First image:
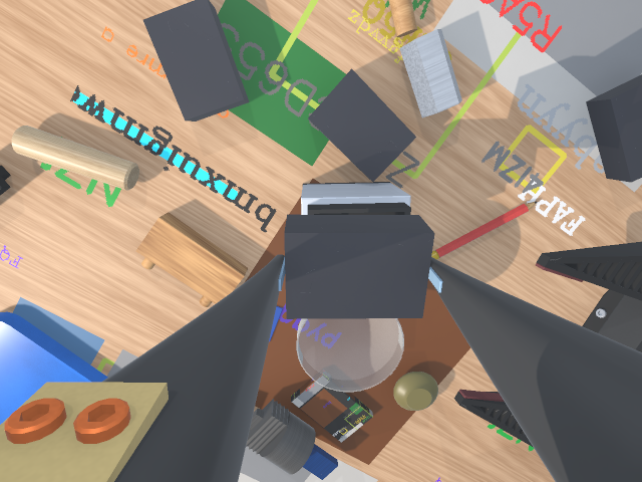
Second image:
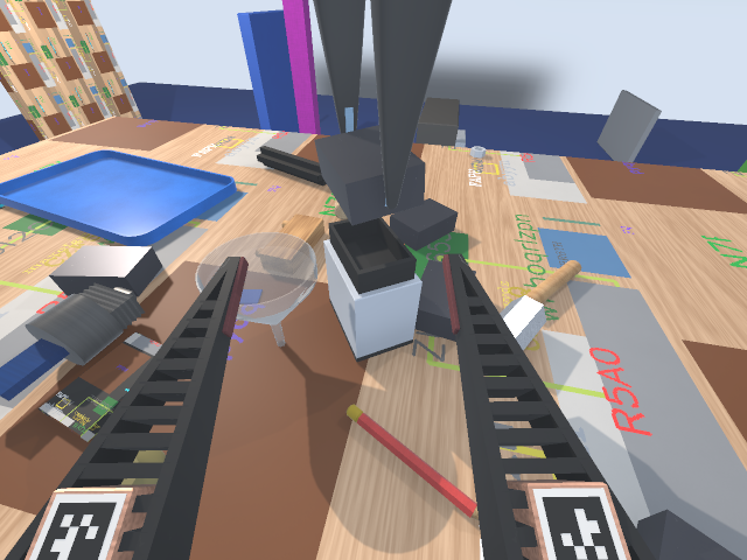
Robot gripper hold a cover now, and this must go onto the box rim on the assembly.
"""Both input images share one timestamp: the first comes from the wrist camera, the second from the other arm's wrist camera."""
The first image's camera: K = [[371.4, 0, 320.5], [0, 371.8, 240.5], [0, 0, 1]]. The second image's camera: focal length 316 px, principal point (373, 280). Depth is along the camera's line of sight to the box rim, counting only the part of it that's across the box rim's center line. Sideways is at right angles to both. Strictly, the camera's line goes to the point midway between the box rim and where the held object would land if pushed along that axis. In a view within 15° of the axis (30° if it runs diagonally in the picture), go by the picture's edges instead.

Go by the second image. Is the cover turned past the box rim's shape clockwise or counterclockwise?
clockwise
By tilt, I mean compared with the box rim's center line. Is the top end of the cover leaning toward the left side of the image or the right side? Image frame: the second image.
Left side
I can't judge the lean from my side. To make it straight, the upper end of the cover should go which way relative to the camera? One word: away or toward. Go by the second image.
away
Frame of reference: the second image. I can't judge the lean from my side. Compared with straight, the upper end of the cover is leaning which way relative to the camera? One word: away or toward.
toward
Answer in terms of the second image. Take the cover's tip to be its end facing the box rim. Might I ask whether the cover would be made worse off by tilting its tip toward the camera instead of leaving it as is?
No
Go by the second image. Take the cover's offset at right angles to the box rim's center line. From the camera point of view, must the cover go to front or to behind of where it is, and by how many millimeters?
To front, 7.2 mm
